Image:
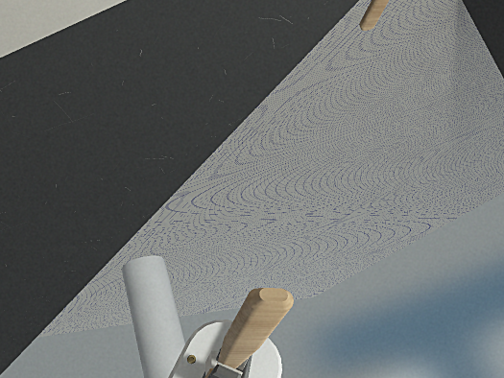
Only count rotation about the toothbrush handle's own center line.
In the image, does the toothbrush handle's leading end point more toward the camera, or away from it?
toward

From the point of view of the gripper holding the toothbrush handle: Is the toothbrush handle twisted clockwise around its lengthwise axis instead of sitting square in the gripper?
yes

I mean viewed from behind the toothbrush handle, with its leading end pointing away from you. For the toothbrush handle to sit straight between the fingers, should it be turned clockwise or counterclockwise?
counterclockwise
